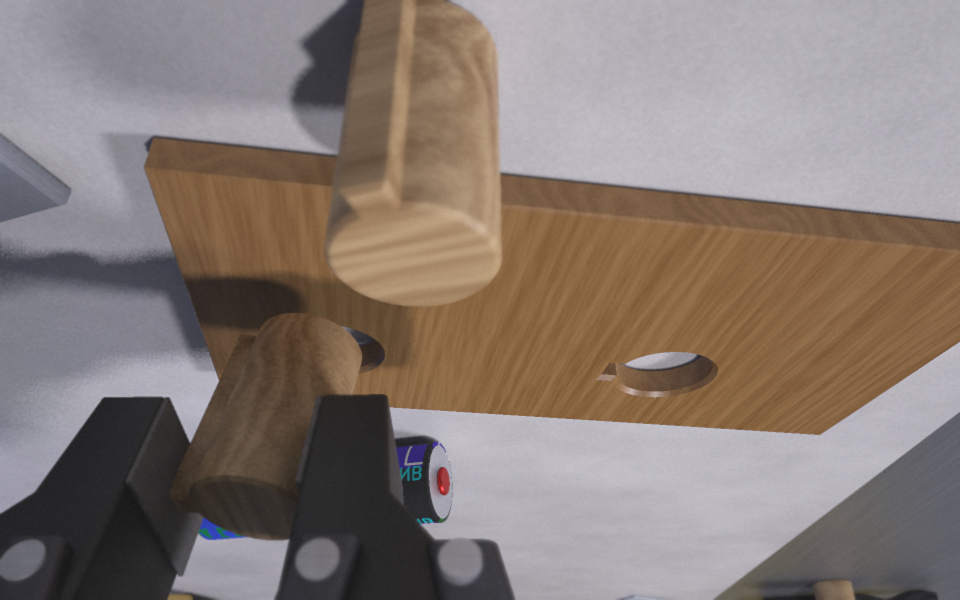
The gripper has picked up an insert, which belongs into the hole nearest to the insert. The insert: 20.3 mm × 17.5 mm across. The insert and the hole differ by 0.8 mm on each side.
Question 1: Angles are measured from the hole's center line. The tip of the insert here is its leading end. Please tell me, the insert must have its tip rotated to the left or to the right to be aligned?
To the left.

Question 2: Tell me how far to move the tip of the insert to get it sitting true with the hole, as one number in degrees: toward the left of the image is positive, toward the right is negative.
9°

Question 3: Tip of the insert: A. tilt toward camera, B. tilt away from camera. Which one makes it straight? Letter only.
A

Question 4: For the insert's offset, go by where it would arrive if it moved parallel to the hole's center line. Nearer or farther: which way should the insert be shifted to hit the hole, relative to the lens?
Farther

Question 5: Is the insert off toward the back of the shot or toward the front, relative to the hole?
Toward the front

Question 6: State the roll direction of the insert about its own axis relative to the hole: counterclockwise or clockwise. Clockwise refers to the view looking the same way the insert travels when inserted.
Counterclockwise

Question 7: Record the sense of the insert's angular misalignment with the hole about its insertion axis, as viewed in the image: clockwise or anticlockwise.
anticlockwise

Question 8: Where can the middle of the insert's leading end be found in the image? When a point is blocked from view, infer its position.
[311, 346]

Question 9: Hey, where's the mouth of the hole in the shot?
[330, 351]

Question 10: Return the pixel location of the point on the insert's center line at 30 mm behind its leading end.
[251, 511]

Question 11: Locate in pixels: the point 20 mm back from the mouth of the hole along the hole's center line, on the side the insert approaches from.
[317, 452]

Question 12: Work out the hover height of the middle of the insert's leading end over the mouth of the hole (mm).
7.6 mm

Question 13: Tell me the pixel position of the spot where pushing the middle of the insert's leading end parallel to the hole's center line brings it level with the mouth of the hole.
[316, 307]

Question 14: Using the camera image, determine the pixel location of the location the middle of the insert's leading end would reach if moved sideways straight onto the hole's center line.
[325, 387]

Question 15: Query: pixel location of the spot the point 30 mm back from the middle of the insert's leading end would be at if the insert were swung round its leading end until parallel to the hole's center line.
[284, 530]

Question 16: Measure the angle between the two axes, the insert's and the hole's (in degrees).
14°
